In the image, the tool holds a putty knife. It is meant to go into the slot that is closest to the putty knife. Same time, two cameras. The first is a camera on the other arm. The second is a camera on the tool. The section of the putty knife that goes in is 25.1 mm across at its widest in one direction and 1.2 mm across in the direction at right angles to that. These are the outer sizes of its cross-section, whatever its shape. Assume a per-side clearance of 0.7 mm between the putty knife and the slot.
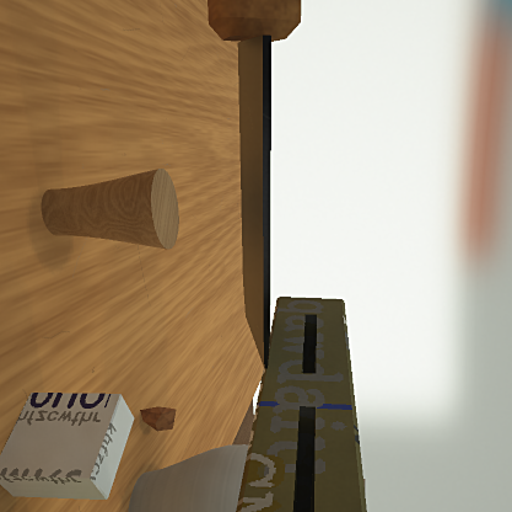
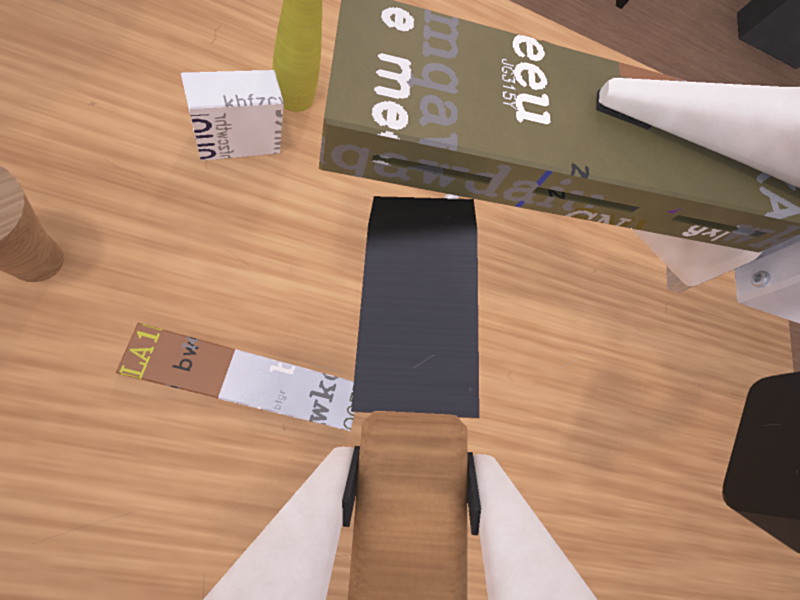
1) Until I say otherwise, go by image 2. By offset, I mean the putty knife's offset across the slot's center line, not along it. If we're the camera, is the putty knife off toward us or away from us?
away from us

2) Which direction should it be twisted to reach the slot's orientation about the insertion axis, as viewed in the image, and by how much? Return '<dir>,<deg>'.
clockwise,15

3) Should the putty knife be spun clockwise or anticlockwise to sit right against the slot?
clockwise

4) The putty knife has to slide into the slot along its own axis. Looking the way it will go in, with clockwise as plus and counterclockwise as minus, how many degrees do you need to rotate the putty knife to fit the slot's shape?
+15°

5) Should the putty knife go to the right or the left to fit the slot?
It should go to the right.

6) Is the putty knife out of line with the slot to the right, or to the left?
left

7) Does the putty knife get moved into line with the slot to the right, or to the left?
right
